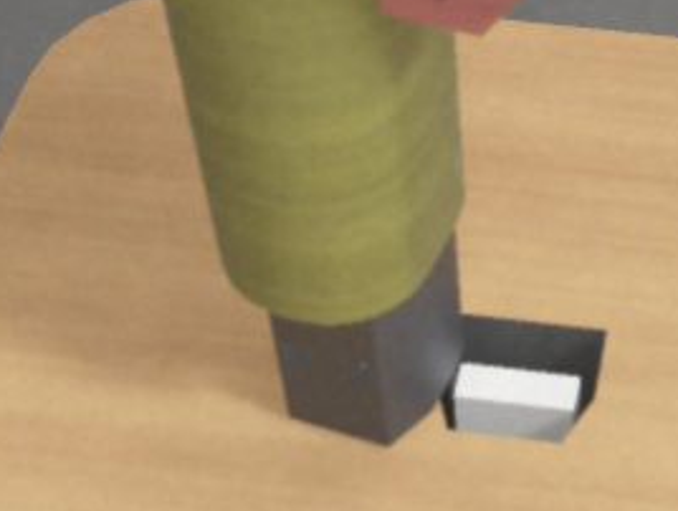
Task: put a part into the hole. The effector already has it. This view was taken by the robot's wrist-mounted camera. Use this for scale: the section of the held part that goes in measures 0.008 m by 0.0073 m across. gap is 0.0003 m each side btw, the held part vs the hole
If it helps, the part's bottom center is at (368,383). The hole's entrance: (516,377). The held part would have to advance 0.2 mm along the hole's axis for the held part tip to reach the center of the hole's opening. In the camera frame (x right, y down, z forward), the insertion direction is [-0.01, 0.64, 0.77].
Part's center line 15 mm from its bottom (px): (339,183)
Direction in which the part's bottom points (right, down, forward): [-0.01, 0.64, 0.77]
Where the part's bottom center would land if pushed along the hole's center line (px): (368,385)
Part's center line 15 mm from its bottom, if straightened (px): (339,183)
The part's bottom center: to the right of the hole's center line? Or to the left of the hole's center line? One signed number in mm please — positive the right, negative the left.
-7.8
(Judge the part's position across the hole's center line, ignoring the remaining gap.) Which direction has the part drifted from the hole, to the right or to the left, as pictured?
It has drifted to the left.
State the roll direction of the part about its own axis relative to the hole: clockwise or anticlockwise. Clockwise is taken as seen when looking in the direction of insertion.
Clockwise
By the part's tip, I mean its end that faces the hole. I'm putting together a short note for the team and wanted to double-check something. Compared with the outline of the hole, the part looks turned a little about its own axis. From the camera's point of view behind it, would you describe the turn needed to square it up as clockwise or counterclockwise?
Counterclockwise
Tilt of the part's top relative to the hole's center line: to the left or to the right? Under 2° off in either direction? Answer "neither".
neither
